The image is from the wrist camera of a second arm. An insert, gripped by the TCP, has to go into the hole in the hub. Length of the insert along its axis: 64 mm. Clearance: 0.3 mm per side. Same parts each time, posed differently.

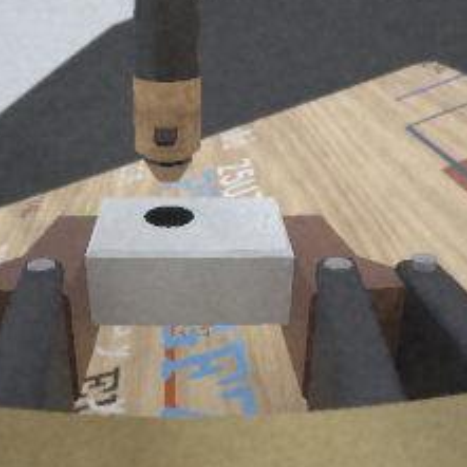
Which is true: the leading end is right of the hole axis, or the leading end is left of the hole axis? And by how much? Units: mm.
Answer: 0.0 mm
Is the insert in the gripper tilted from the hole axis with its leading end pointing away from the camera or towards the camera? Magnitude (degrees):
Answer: 0 deg
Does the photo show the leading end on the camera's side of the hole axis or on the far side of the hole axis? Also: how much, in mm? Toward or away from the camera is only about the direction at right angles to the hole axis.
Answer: 0.0 mm
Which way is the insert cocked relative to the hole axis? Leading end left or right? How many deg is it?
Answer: 0 deg
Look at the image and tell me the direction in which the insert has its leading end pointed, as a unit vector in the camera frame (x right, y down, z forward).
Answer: [0.00, 0.96, 0.28]

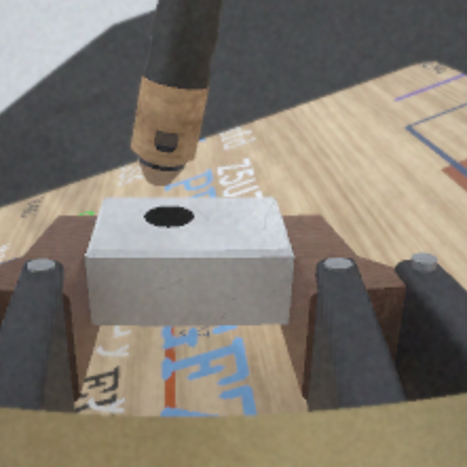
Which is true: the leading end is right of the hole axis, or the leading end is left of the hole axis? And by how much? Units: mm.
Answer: left, 2.1 mm
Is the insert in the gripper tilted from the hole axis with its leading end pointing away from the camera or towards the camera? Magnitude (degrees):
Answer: away, 1 deg
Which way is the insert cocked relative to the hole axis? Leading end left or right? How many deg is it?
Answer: left, 10 deg
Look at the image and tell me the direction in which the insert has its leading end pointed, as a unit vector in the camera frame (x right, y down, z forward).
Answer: [-0.18, 0.94, 0.27]

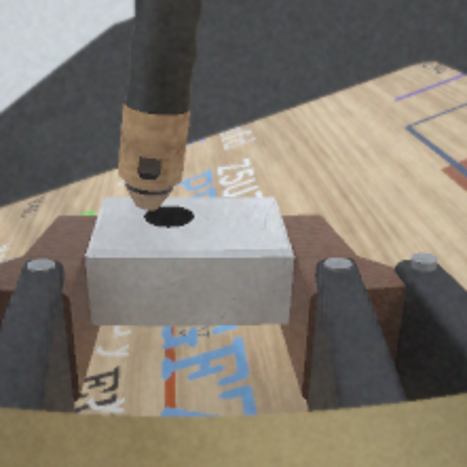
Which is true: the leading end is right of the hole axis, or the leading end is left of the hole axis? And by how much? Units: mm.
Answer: left, 4.3 mm
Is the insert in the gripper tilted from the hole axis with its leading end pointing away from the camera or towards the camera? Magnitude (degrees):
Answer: away, 1 deg
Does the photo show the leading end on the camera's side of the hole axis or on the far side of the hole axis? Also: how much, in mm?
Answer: camera's side, 0.4 mm
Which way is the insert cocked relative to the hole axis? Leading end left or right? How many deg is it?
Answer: left, 7 deg
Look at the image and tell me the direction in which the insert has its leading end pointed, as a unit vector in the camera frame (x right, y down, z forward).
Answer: [-0.12, 0.95, 0.28]

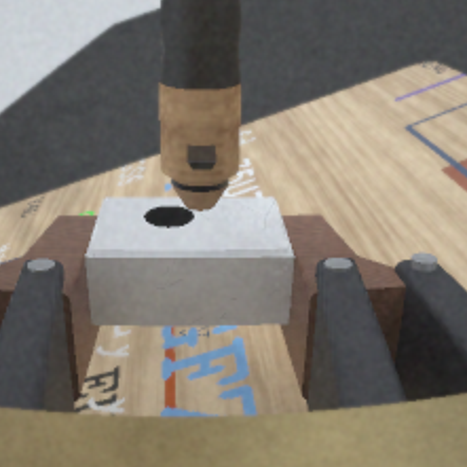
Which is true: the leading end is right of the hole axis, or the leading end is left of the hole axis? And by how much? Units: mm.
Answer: right, 5.5 mm
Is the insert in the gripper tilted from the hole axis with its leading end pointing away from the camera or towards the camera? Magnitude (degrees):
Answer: towards, 1 deg
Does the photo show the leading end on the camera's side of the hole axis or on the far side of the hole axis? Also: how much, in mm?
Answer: camera's side, 19.0 mm
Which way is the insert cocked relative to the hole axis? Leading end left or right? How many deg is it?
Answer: 0 deg
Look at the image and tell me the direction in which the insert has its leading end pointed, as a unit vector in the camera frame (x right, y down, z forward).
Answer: [-0.01, 0.96, 0.27]

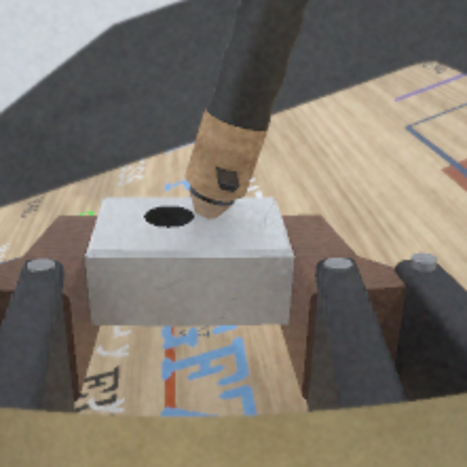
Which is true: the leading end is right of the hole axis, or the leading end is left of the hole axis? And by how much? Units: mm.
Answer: right, 7.4 mm
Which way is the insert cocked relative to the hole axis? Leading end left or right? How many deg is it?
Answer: left, 16 deg
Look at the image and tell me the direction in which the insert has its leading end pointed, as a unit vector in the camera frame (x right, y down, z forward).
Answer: [-0.28, 0.92, 0.27]

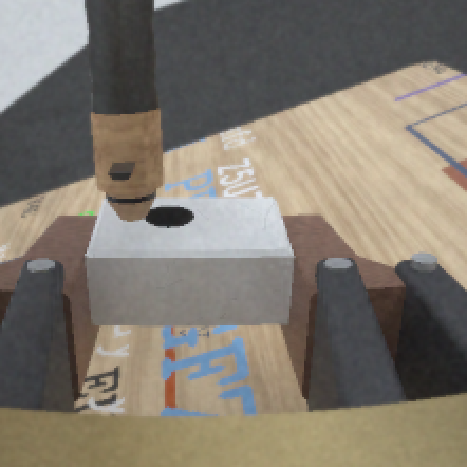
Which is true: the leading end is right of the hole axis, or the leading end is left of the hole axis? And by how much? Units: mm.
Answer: left, 7.0 mm
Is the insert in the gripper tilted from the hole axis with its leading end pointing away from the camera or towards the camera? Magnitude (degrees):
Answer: towards, 7 deg
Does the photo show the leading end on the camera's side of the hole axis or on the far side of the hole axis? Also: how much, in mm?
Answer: camera's side, 6.5 mm
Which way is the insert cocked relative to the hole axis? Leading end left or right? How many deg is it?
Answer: right, 2 deg
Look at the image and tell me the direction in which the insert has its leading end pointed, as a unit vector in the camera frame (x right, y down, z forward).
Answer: [0.04, 0.98, 0.17]

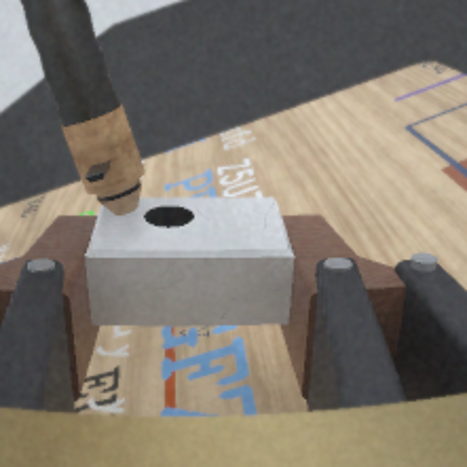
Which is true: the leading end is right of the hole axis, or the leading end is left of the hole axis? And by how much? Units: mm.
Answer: left, 8.5 mm
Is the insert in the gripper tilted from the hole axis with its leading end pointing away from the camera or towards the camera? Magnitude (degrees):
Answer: towards, 6 deg
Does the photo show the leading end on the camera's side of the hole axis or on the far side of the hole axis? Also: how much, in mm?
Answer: far side, 1.5 mm
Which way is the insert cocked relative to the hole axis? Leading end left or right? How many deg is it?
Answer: right, 17 deg
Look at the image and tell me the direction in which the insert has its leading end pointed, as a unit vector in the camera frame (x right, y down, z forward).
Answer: [0.30, 0.93, 0.20]

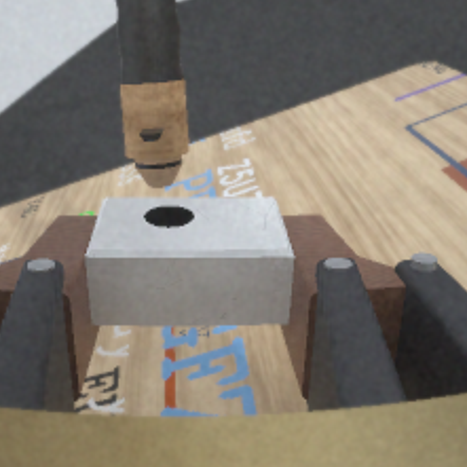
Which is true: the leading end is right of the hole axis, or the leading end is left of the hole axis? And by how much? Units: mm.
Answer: left, 1.6 mm
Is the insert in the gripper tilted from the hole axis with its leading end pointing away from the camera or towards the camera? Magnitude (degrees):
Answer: towards, 10 deg
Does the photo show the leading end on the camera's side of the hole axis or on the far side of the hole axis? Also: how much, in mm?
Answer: far side, 1.6 mm
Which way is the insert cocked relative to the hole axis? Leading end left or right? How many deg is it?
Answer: right, 4 deg
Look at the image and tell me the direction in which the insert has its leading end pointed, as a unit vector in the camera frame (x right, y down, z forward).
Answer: [0.07, 0.99, 0.12]
